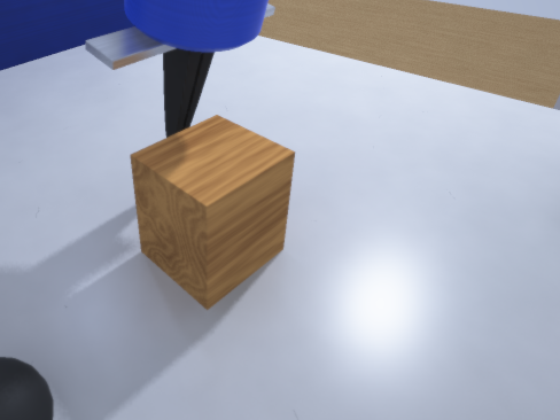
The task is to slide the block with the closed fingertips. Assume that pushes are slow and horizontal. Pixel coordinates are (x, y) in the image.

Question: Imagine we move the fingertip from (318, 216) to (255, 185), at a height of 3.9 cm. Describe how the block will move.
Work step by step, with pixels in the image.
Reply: In the image, it goes mostly left.
The center of mass is at (212, 205).
The push's line passes above the center of mass.
Pushing left, above the center of mass, turns it counterclockwise.
Answer: It slides, and turns counterclockwise by about 25° (seen from above).
